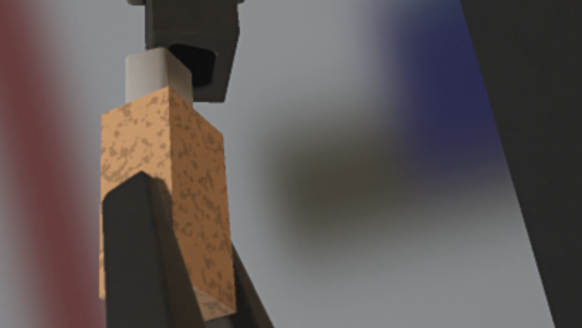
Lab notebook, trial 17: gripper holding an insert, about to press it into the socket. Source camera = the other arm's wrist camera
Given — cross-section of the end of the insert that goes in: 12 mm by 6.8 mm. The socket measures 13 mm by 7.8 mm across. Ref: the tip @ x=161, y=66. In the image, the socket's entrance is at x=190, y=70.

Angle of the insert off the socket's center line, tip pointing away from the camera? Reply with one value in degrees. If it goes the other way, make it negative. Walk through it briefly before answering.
If it were straight, the insert would be seen about 52° from end-on
It's seen about 52° from end-on
Its tail end leans 52 - 52 = 0°
Answer: 0
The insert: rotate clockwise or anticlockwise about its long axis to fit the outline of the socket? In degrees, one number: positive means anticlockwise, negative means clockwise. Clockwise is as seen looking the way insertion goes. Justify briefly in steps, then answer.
Across its tip, its midline runs from x=145, y=73 to x=178, y=59
Matched to the socket, that would run from x=142, y=66 to x=181, y=67
So it's rolled about 38° anticlockwise
Answer: -38
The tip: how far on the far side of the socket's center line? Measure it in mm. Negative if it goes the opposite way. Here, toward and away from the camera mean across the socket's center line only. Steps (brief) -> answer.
Tip at x=161, y=66, socket at x=190, y=70
Gap along the axis ≈ 1.4 mm
Pushed straight in, it lands at x=161, y=60
Its miss has a component of 11.1 px nearer to the camera
Scale that way ≈ 3.7 px/mm
Offset = 11.1 / 3.7 = 3.0 mm
Answer: -3.0
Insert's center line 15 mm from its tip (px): x=164, y=142
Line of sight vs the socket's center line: 52 degrees
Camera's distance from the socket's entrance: 14.9 cm
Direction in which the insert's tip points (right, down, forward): [-0.03, -0.84, 0.55]
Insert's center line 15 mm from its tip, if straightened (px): x=164, y=143
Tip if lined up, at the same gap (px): x=191, y=76
